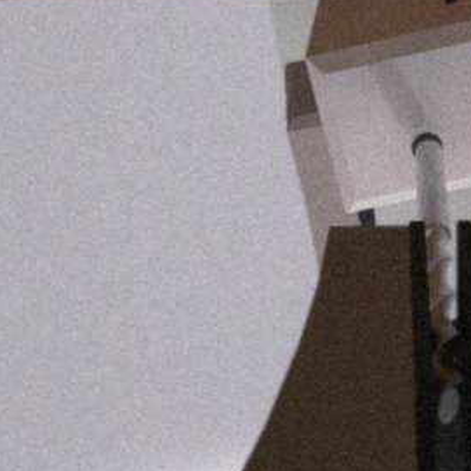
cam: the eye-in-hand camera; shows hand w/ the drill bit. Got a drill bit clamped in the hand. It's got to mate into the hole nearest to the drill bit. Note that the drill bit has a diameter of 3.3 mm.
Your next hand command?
It's lined up and straight, so guide it straight in.
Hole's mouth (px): [427, 147]
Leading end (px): [428, 151]
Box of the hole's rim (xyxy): [411, 132, 443, 162]
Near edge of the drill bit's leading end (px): [427, 139]
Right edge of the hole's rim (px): [443, 146]
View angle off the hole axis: 18.8°
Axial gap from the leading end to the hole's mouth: 1.5 mm
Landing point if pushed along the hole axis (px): [428, 147]
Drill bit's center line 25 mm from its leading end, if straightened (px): [434, 230]
